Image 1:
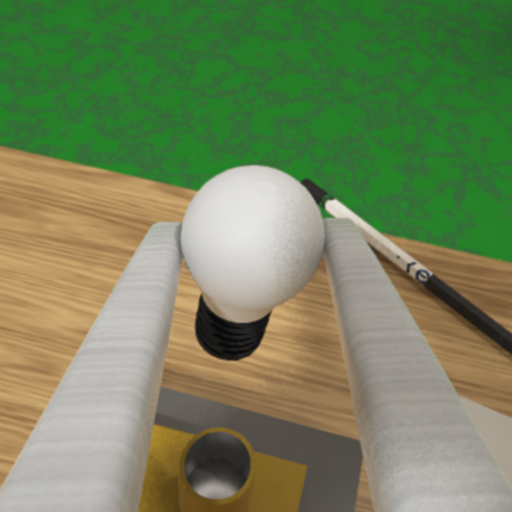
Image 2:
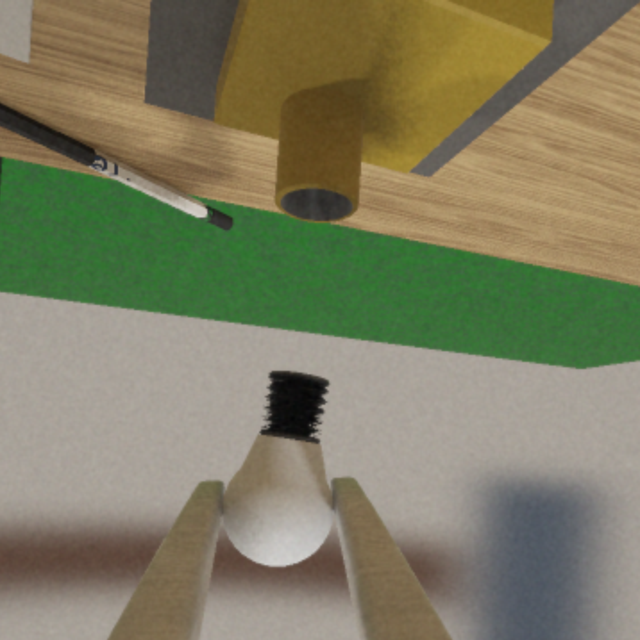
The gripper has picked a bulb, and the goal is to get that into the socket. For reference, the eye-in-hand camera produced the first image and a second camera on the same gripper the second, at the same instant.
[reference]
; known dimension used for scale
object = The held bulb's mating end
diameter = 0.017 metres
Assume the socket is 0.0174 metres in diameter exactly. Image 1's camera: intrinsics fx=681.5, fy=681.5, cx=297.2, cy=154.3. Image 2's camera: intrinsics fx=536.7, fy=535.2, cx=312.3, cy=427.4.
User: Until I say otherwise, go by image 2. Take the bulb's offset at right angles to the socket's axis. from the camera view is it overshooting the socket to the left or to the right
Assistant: to the left
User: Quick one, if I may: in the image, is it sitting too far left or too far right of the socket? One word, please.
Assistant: left
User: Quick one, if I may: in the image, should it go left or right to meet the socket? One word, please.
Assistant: right
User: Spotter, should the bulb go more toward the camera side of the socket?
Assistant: Yes
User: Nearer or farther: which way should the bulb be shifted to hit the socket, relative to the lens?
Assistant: Nearer
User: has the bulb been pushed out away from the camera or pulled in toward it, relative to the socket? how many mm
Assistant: pushed out away from the camera, 15.1 mm
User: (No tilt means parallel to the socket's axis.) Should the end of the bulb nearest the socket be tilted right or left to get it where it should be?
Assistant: left
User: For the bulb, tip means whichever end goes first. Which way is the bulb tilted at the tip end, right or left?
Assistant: Right
